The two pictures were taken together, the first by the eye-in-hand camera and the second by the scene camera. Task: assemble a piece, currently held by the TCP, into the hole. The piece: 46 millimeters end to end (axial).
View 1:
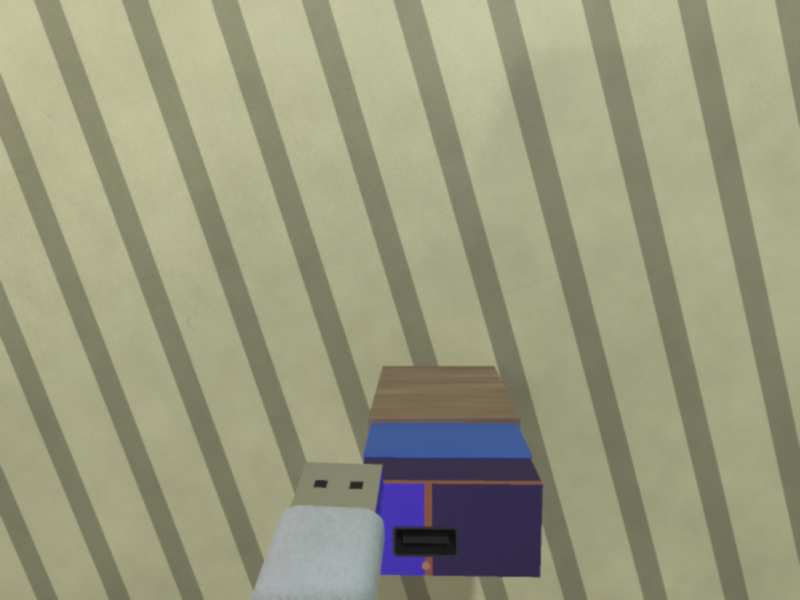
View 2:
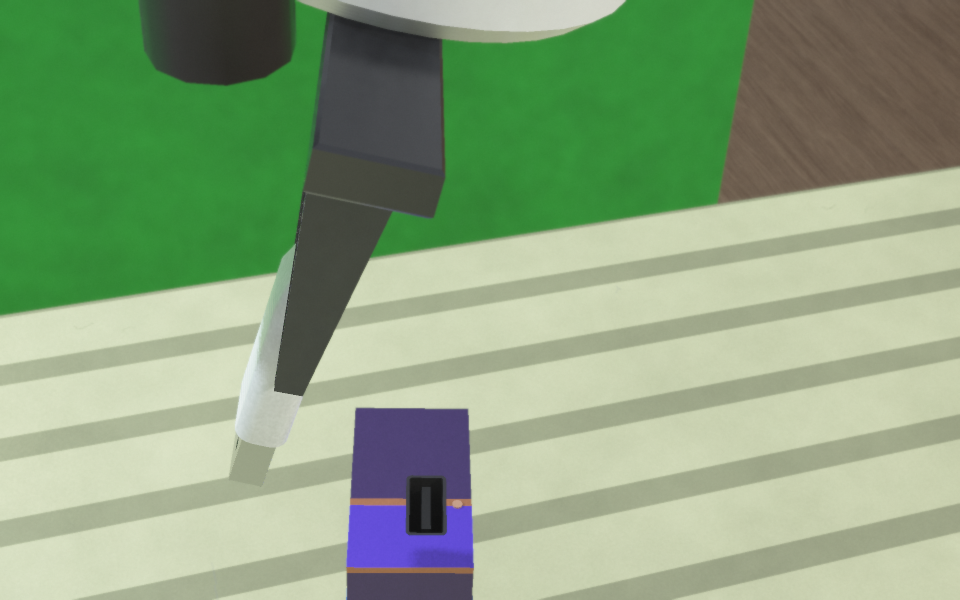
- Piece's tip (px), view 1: (345, 474)
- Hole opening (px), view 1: (425, 541)
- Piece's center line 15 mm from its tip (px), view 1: (328, 545)
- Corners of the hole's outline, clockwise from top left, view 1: (395, 528), (455, 529), (455, 554), (395, 554)
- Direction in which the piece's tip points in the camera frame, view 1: [0.08, -0.42, 0.90]
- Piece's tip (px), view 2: (249, 454)
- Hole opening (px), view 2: (426, 504)
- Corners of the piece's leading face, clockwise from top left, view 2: (237, 422), (269, 429), (261, 487), (227, 480)
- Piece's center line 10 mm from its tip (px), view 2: (262, 416)
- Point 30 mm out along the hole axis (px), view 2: (429, 393)
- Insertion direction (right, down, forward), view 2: [-0.04, 0.78, 0.63]
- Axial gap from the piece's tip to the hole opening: 28.2 mm
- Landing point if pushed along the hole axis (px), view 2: (258, 560)
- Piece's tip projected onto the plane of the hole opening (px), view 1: (363, 417)
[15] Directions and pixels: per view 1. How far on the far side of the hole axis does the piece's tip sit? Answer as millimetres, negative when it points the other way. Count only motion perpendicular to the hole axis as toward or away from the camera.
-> -29.7
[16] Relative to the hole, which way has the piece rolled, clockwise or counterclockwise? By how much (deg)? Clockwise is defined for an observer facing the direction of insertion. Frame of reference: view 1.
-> 0°
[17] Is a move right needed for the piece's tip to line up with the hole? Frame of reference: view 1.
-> Yes
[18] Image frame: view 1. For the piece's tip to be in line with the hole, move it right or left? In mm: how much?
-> 18.0 mm right
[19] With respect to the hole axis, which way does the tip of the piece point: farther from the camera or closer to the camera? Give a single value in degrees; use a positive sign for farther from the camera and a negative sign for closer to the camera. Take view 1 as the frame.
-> -17
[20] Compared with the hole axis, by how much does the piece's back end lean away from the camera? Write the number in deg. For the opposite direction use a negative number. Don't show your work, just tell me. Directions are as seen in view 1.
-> 17
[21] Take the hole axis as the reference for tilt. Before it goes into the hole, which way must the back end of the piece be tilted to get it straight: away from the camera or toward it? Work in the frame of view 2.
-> The back end must be tilted 4° away from the camera.
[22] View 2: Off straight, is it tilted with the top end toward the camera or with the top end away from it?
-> Top toward
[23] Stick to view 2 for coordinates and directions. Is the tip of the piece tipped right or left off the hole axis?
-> Left
